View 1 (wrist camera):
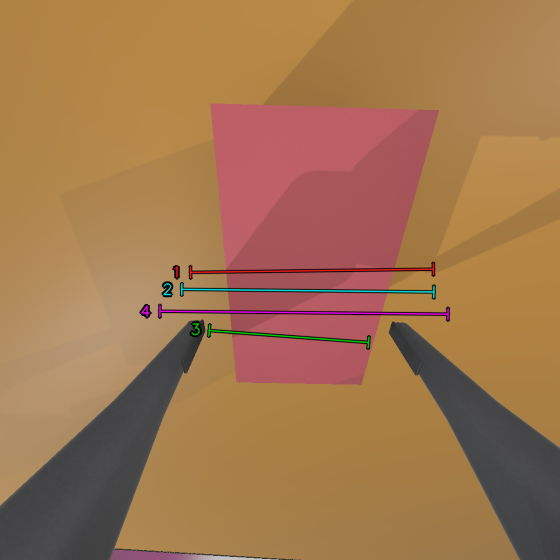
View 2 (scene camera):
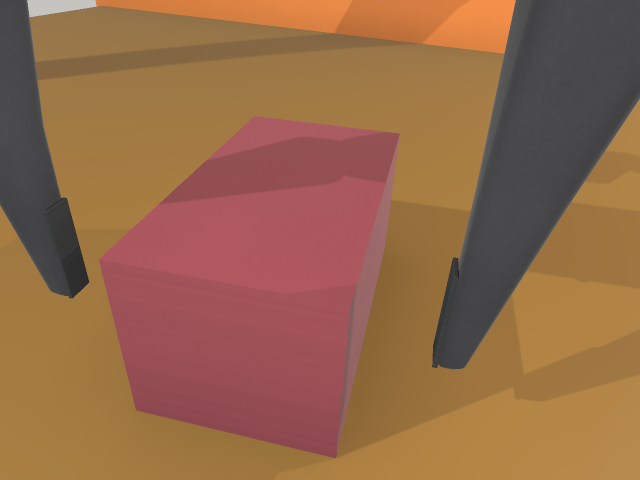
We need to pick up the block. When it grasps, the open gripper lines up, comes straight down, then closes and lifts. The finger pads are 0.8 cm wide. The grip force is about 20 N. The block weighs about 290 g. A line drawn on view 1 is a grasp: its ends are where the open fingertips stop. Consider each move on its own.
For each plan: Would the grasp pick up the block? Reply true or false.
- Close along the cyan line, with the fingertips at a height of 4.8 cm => true
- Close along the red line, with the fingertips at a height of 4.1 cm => true
